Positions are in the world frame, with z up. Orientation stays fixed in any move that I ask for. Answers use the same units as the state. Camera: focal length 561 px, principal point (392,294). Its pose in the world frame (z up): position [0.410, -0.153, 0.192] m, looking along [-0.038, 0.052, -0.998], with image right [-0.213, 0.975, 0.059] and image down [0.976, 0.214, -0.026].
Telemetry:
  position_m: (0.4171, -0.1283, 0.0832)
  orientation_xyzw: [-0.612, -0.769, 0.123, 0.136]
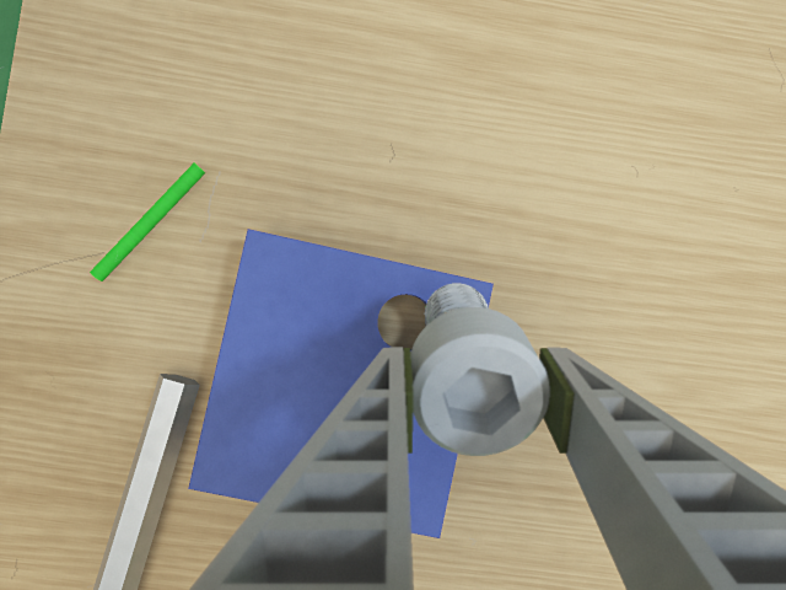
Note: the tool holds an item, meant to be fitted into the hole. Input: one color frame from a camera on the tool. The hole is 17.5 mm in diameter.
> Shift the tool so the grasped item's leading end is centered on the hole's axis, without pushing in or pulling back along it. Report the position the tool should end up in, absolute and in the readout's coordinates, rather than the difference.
(0.4225, -0.1372, 0.0832)
